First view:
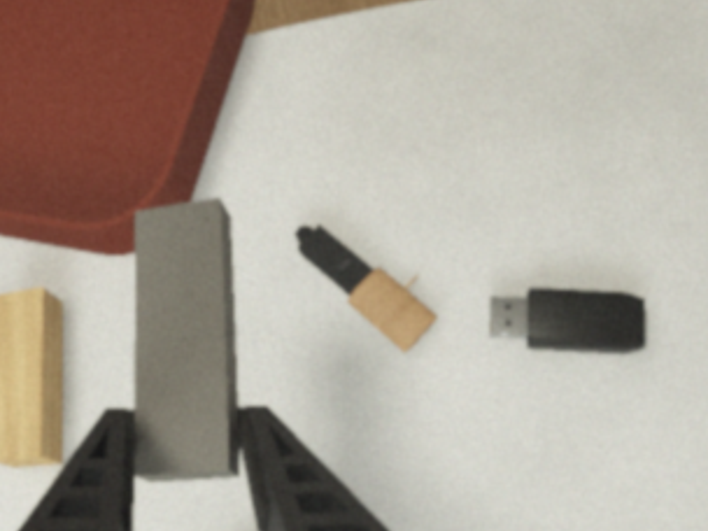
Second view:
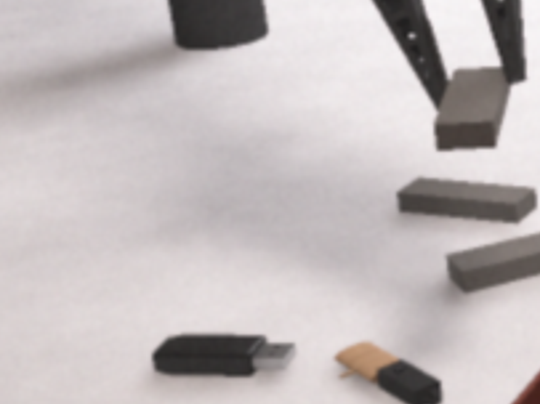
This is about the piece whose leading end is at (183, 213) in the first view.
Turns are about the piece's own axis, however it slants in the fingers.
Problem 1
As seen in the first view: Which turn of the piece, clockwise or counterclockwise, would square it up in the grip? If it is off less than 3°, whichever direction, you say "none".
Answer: clockwise
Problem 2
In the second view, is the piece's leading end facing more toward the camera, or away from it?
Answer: toward
